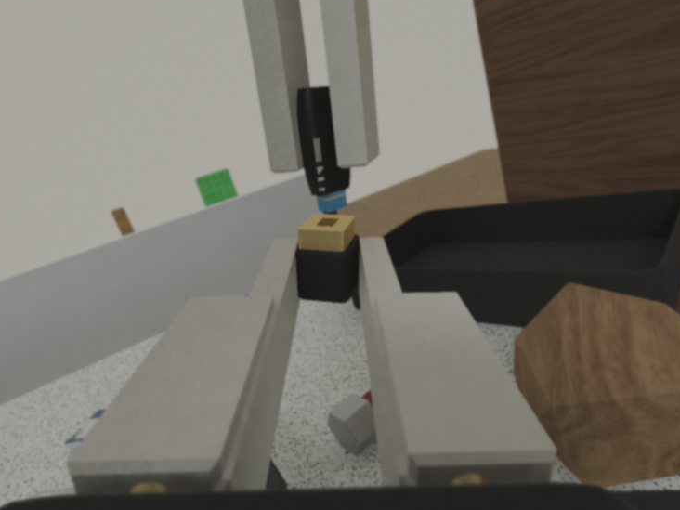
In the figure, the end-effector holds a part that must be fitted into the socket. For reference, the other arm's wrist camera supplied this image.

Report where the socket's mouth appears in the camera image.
[327, 222]
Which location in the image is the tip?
[333, 208]
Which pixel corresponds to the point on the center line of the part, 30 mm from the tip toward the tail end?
[320, 103]
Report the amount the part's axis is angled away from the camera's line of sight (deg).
78°
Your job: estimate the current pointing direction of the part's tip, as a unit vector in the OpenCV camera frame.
[0.10, 0.93, 0.34]
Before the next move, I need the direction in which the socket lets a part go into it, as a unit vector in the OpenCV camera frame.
[0.02, 0.92, 0.38]
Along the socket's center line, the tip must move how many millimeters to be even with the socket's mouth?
6.2 mm
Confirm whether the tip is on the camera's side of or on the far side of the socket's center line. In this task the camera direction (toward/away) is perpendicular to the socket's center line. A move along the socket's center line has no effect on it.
camera's side
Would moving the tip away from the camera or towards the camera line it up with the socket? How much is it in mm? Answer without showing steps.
away, 6.9 mm
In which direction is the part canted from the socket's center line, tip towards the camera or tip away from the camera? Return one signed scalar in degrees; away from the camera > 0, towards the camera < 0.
-2
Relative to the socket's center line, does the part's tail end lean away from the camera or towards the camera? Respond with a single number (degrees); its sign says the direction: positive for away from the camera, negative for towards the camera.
2
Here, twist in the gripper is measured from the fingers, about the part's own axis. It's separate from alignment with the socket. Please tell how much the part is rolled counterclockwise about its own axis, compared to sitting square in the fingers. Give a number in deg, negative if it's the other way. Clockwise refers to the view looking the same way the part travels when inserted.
-29
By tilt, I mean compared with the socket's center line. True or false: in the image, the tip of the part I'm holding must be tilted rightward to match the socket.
False
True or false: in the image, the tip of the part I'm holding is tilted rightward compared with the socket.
True
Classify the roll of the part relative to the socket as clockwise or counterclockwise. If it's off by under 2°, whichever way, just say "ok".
clockwise
